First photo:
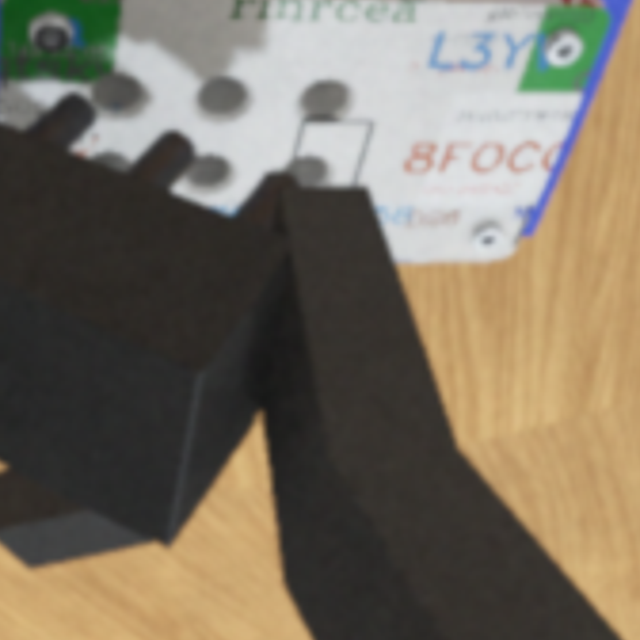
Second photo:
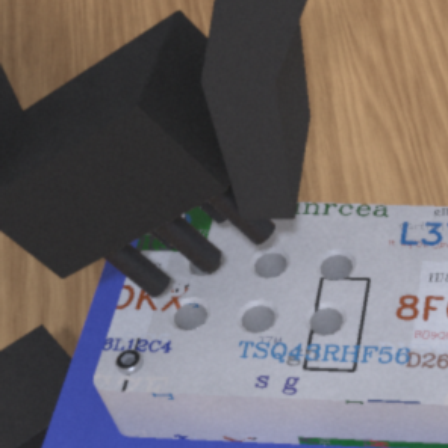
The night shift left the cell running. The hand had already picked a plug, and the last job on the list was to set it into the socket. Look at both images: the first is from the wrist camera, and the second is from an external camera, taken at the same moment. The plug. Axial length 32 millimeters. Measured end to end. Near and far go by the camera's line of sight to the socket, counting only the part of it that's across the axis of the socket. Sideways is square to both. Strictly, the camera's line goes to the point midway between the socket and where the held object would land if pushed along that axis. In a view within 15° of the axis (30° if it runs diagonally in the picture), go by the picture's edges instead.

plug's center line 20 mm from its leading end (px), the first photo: (73, 302)
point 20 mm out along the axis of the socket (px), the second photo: (241, 214)
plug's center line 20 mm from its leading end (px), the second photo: (133, 159)
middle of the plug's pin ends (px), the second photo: (218, 236)

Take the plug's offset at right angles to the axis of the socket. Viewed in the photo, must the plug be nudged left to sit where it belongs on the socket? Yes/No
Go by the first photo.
No

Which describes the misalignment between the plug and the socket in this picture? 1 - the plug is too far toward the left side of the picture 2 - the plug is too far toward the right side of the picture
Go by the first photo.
1
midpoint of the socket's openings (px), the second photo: (263, 289)

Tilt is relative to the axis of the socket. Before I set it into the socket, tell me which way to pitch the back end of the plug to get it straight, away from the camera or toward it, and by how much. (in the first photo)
Away from the camera by 14.1°

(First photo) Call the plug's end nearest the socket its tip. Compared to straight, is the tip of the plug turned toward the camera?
No
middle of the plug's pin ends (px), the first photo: (171, 193)
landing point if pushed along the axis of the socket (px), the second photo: (231, 277)

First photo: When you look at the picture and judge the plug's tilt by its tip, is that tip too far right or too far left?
The tip is too far right.

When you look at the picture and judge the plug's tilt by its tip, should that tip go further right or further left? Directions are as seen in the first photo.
The tip should go further left.
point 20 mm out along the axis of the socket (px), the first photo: (234, 270)
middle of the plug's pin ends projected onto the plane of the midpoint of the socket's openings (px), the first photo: (164, 121)

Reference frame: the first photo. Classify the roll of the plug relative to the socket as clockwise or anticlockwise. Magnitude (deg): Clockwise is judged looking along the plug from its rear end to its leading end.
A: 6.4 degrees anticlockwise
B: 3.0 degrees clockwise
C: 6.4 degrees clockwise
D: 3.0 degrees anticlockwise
D

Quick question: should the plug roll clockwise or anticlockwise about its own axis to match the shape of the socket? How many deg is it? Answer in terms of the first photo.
3.0 degrees clockwise
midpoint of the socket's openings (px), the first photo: (215, 138)
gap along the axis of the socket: 11.2 mm

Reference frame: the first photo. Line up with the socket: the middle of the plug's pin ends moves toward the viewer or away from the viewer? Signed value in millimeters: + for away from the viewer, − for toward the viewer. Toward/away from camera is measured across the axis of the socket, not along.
+3.7

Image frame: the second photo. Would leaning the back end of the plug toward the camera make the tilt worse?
No

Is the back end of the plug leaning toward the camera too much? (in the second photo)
No

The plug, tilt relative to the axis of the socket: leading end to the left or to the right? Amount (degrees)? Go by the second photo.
27.4 degrees right

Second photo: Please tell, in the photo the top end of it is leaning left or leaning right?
left
